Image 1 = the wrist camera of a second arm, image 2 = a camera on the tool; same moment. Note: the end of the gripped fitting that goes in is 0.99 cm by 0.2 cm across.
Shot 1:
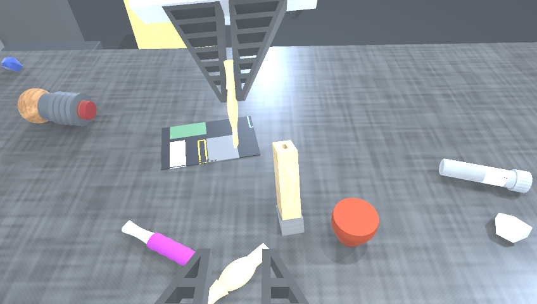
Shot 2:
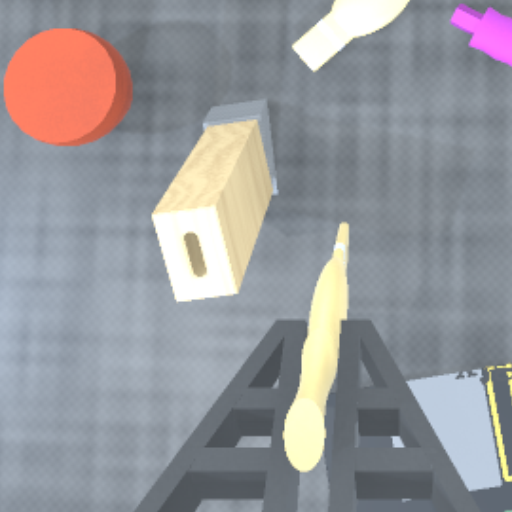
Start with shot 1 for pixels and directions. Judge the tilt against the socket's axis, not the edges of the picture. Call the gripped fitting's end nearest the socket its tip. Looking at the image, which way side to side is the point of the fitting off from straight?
Left
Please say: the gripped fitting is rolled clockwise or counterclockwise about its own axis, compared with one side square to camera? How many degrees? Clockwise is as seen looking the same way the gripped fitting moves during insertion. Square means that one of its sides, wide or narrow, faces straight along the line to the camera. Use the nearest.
Hard to tell from this view: somewhere between 22° clockwise and 10° counterclockwise. A closer look or another angle would help.
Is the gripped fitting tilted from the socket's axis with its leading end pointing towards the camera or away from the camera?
away
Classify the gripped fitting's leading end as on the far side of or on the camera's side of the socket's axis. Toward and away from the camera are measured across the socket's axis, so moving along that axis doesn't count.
camera's side
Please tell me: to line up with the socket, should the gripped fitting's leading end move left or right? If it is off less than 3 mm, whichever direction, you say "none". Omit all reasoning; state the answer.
right
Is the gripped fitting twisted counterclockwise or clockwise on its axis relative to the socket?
clockwise
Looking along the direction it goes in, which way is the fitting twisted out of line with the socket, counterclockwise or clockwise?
It's twisted 12° clockwise out of line.
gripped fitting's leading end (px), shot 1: (236, 145)
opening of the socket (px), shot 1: (284, 145)
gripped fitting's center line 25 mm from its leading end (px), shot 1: (232, 109)
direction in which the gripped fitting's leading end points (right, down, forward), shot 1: [0.05, 0.93, 0.37]
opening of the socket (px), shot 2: (194, 255)
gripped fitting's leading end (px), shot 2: (343, 243)
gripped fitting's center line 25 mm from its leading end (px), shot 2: (329, 311)
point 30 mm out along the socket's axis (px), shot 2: (153, 343)
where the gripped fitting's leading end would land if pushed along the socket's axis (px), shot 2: (345, 232)
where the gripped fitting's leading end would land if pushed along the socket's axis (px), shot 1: (237, 152)
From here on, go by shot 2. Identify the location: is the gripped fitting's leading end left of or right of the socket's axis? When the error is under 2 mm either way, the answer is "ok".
right
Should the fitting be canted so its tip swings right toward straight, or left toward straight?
Left
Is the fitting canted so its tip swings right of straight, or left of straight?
Right
